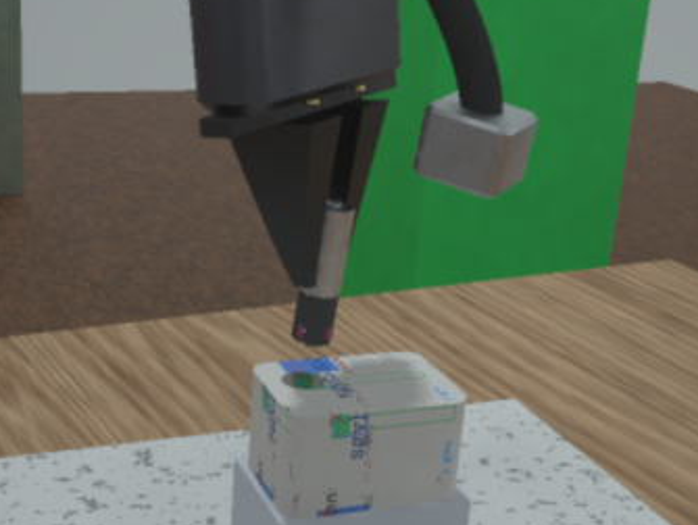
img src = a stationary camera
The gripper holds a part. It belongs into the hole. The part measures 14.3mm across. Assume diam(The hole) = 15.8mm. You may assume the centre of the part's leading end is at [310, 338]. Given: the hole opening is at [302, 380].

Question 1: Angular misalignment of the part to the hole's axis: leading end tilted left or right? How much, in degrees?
left, 5 degrees

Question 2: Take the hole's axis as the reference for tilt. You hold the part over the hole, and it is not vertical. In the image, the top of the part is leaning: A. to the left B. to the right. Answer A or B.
B

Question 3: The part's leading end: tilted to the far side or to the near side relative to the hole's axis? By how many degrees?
far side, 2 degrees
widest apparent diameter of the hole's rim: 44 px
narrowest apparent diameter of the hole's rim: 17 px
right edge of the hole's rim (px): [324, 381]
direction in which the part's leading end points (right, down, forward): [-0.19, 0.90, 0.39]
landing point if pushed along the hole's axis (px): [307, 384]
